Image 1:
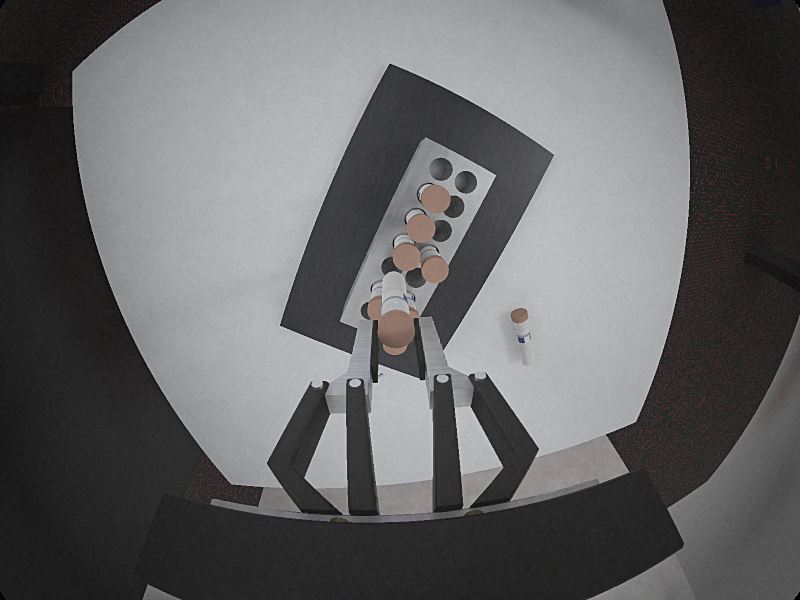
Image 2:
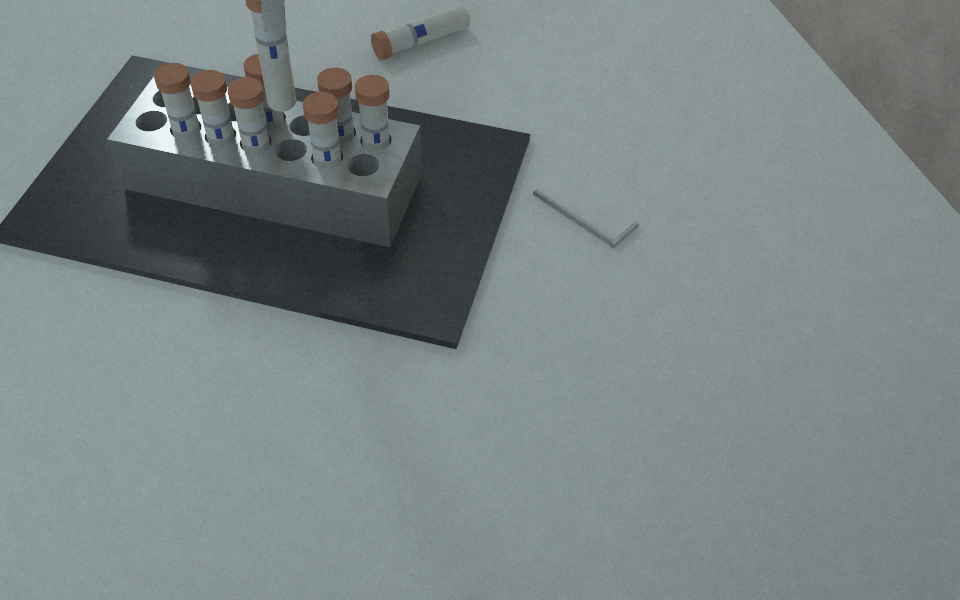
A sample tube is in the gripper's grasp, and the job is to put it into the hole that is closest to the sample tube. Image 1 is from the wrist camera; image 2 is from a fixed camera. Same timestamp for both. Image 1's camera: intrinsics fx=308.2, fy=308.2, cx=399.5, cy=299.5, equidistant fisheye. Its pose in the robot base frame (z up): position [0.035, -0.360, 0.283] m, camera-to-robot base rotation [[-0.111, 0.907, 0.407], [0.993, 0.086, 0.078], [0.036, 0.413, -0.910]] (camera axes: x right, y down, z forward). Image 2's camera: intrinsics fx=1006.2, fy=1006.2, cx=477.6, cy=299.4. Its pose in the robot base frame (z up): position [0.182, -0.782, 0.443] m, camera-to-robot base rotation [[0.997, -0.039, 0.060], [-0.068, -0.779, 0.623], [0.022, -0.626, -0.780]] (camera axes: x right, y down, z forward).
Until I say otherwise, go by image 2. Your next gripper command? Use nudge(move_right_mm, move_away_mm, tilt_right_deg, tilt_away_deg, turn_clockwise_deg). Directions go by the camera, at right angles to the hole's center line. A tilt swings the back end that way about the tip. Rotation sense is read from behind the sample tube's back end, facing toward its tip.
nudge(0.6, -0.6, 0, 0, 0)
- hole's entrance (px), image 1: (392, 267)
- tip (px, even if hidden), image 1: (393, 281)
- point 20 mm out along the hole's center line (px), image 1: (392, 275)
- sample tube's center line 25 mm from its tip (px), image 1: (394, 295)
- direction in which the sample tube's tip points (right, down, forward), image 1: [-0.04, -0.41, 0.91]
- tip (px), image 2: (282, 103)
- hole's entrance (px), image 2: (291, 150)
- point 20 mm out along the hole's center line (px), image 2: (286, 123)
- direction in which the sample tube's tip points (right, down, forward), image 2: [-0.02, 0.63, 0.78]
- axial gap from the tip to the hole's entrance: 34.0 mm
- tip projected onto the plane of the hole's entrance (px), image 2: (289, 149)
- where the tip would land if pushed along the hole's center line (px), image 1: (393, 266)
